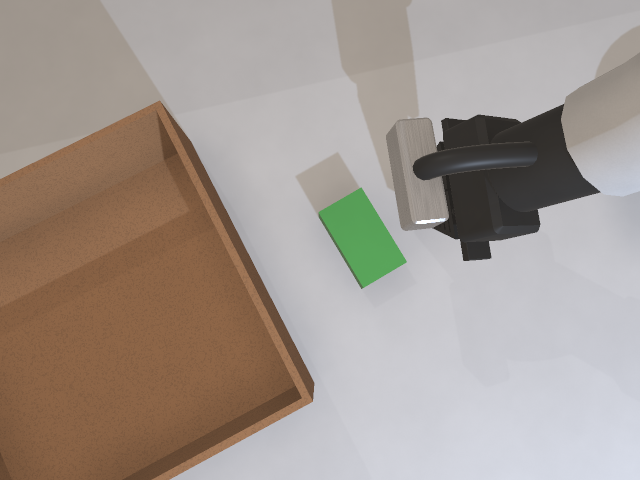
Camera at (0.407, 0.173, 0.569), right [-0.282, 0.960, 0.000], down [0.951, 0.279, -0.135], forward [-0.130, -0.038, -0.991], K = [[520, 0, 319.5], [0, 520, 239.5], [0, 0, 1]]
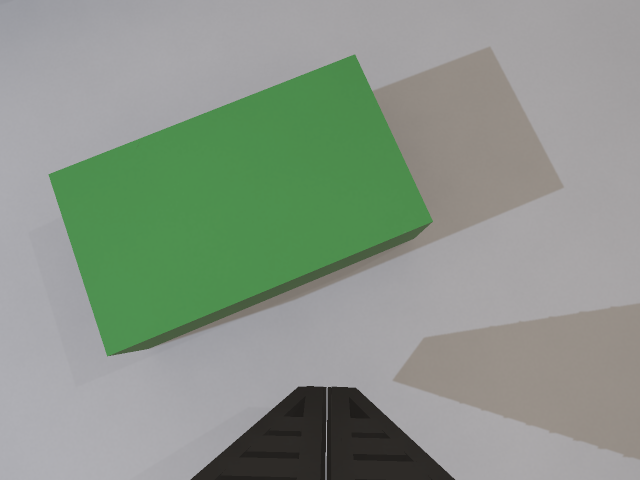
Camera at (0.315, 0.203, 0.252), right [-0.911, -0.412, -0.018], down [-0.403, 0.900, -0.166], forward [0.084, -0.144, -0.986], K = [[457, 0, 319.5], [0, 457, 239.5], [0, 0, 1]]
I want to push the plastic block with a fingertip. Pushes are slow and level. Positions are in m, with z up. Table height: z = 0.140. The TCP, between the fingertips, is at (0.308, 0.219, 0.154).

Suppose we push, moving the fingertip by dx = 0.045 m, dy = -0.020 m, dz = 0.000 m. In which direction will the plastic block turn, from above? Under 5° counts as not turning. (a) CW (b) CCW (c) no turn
a
